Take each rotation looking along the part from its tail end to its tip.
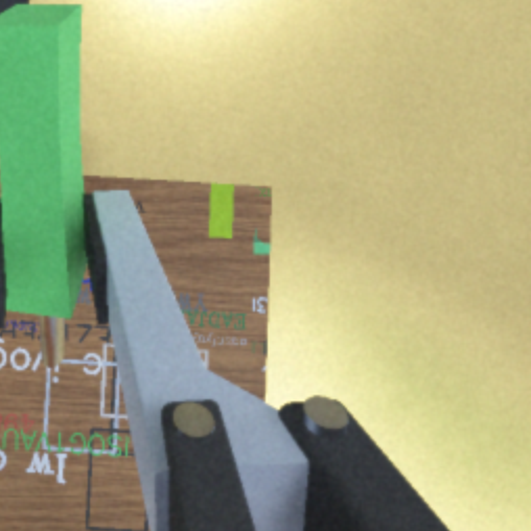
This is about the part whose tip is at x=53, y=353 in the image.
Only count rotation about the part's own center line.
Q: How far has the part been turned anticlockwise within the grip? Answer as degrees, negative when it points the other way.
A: -16

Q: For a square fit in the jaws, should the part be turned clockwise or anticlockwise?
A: anticlockwise
